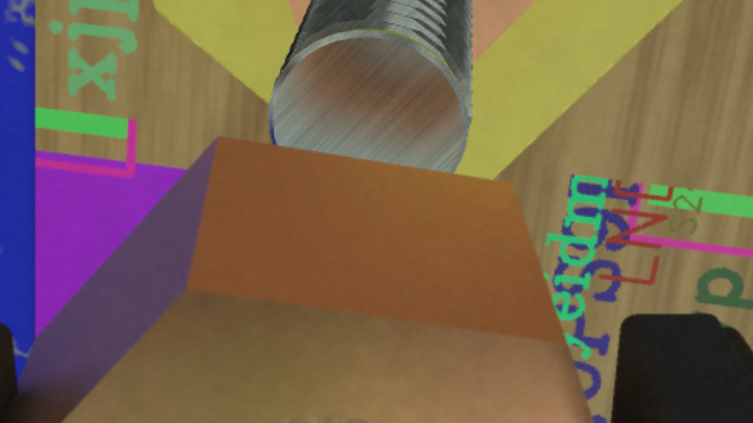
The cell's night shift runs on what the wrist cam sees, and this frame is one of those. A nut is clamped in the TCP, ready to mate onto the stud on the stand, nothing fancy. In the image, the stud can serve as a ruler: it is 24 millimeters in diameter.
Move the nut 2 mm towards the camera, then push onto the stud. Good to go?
Not yet. Swing the nut's rear end 7° left, pivoting on its leading end. Then make that move, and slide it straight on.
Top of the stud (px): (367, 126)
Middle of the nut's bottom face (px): (320, 373)
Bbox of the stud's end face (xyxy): [273, 37, 462, 210]
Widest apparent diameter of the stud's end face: 190 px
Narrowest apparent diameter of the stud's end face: 172 px
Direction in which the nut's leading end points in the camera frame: [-0.05, -0.32, 0.95]
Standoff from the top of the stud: 42 mm
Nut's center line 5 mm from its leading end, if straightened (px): (311, 415)
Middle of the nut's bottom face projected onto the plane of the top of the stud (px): (367, 144)
